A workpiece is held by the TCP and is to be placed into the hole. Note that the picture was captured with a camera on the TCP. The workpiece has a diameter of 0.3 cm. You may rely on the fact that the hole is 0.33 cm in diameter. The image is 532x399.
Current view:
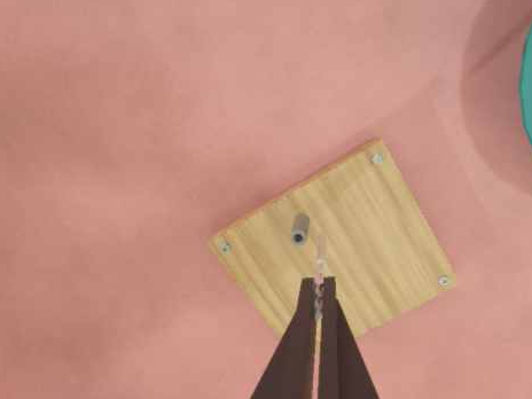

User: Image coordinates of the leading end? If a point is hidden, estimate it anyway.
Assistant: (322, 236)

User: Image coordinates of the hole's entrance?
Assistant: (298, 238)

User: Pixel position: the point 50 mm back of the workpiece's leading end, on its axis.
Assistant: (319, 299)

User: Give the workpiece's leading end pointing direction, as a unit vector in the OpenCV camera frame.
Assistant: [-0.03, -0.36, 0.93]

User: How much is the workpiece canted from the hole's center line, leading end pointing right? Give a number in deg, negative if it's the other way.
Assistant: 0.0

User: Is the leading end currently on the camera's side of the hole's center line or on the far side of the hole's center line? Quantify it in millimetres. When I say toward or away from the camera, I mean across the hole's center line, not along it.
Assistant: Camera's side, 2.6 mm

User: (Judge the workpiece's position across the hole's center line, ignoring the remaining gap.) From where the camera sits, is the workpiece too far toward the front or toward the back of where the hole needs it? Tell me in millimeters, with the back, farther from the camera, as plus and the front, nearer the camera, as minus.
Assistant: -2.6 mm

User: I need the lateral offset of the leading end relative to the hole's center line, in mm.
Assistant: 9.1 mm
